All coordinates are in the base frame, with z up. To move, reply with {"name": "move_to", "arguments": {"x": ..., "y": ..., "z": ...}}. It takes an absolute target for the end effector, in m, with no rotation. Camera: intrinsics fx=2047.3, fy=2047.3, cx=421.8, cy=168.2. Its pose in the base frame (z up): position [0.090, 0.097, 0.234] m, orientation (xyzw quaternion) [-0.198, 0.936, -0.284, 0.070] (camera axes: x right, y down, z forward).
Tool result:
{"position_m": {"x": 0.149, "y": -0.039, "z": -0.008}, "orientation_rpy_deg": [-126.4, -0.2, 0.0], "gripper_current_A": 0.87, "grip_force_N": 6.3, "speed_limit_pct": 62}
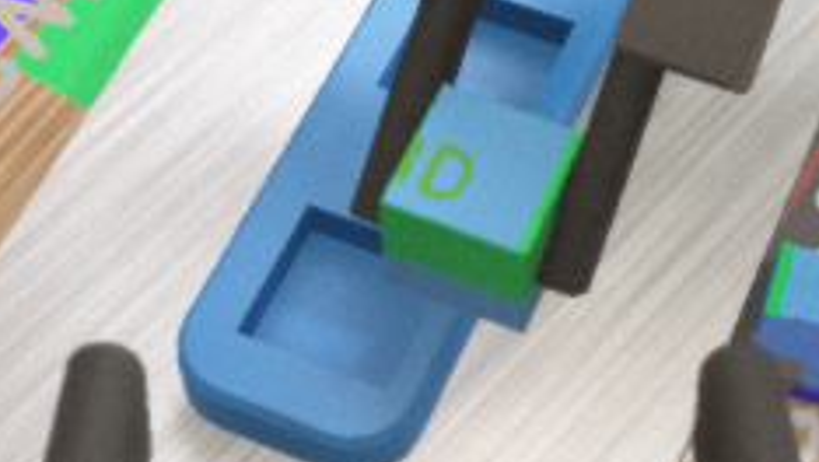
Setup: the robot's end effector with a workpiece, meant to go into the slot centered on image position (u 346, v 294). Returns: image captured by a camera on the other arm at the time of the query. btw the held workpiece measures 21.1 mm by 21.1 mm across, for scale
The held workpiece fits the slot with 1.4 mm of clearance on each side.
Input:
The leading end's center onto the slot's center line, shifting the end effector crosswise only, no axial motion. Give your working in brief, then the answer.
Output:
Now at {"x": 0.149, "y": -0.039, "z": -0.008}
Move by {"x": 0.017, "y": 0.011, "z": 0.000}
x: 0.149 + 0.017 = 0.166
y: -0.039 + 0.011 = -0.028
z: -0.008 + 0.000 = -0.008
So: {"name": "move_to", "arguments": {"x": 0.166, "y": -0.028, "z": -0.008}}
